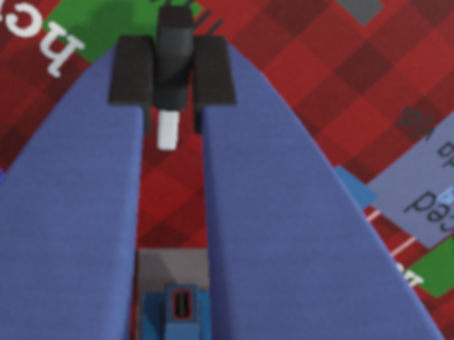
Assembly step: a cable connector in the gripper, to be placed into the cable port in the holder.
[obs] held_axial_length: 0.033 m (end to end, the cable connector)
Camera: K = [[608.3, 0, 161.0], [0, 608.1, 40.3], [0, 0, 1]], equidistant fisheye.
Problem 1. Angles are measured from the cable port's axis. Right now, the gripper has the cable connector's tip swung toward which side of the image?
Left
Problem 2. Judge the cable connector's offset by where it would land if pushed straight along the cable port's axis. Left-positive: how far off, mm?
5.8 mm
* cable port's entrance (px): (181, 303)
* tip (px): (166, 136)
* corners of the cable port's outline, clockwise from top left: (174, 290), (188, 290), (189, 317), (175, 317)
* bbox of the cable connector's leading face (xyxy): [157, 124, 175, 149]
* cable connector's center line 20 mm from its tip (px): (171, 66)
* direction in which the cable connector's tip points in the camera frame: [-0.06, 0.90, 0.44]
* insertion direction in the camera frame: [-0.01, 0.88, 0.47]
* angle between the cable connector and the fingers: 92.2 deg
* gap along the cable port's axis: 67.9 mm
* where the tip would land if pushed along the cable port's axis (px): (163, 302)
